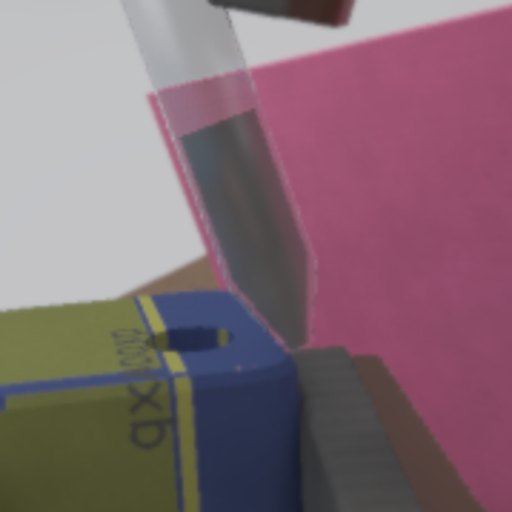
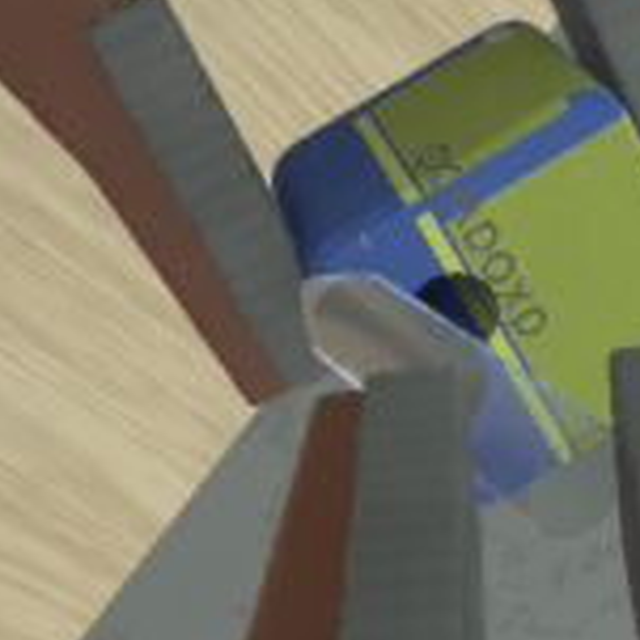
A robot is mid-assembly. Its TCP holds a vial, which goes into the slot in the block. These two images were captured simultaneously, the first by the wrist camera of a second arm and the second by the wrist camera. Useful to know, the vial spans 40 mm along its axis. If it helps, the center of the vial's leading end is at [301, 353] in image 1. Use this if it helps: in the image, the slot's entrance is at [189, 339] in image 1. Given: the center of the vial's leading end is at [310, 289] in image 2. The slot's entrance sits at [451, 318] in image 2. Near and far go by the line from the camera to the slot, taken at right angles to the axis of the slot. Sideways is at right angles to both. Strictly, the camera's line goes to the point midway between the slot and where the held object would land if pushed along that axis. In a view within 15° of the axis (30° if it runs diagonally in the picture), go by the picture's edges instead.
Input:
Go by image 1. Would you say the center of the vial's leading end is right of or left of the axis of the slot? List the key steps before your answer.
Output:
Tip at [301, 353], slot at [189, 339]
Gap along the axis ≈ 0.5 mm
Pushed straight in, it lands at [301, 357]
Its miss has a component of 110.5 px right
Scale that way ≈ 10.18 px/mm
Offset = 110.5 / 10.18 = 10.9 mm
Answer: right

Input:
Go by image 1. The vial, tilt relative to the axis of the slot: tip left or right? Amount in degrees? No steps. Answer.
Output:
17 degrees right

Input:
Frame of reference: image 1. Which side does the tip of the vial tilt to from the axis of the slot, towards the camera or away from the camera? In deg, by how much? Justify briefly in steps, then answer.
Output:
If it were straight, the vial would be seen about 73° from end-on
It's seen about 76° from end-on
Its tail end leans 76 - 73 = 3° away from the camera, so its tip points towards the camera
Answer: 3 degrees towards

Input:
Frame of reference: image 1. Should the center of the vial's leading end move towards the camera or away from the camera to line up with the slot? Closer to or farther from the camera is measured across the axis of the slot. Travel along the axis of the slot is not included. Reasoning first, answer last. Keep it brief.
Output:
Image 1: tip at [301, 353], slot at [189, 339]
Image 2: tip at [310, 289], slot at [451, 318]
Let g be the gap along the axis, d the offset away from image 1's camera, and s the offset to the right in image 1
s ≈ 10.9 mm
In image 1 it looks -2.0 mm out along the axis: 0.96 g + 0.28 d - 0.01 s = -2.0
In image 2 it looks -8.5 mm out along the axis: 0.5 g + 0.86 d - 0.15 s = -8.5
Solving: g = 0.4 mm, d = -8.2 mm
Answer: away
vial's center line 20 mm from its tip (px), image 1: [227, 151]
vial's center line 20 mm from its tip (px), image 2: [430, 375]
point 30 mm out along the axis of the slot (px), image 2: [551, 486]
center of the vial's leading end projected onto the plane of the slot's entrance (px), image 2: [309, 287]
